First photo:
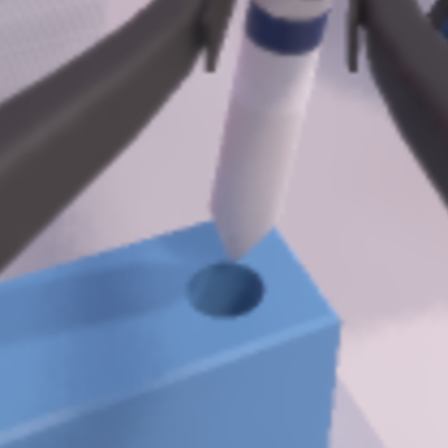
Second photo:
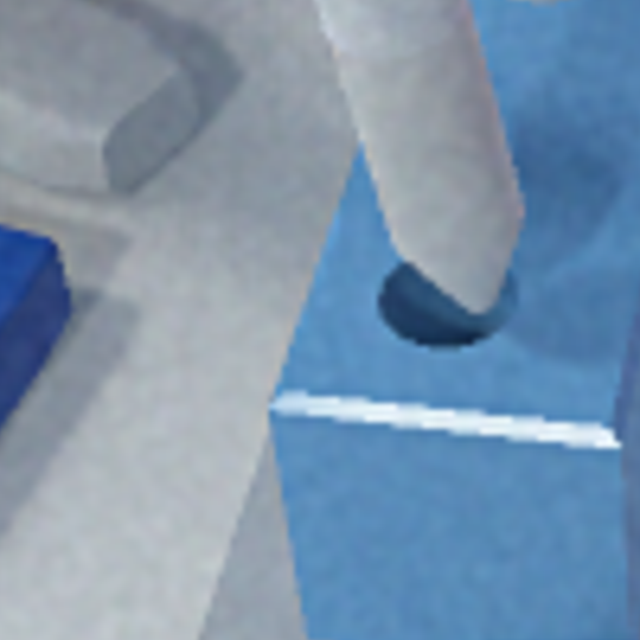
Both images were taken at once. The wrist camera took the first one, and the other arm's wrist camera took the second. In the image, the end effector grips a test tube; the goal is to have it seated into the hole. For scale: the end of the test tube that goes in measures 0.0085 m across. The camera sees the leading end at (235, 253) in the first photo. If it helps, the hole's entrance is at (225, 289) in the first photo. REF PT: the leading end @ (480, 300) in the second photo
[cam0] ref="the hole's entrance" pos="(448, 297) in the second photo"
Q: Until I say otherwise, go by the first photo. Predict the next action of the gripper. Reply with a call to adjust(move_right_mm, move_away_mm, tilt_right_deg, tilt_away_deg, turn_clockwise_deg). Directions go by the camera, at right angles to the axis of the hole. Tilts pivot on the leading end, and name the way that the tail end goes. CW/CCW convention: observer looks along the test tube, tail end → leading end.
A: adjust(-1.0, -3.5, -7, 4, 0)

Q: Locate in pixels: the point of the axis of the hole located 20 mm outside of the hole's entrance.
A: (231, 155)

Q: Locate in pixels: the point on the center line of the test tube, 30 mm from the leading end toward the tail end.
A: (277, 59)

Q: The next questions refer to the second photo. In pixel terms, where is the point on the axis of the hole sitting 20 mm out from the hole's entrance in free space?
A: (425, 65)

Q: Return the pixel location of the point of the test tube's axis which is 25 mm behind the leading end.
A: (398, 17)

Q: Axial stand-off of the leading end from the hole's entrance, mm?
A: 2 mm

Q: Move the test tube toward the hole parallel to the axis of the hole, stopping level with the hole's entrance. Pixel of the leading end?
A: (482, 327)

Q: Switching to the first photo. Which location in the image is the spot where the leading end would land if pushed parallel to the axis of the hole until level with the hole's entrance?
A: (234, 269)
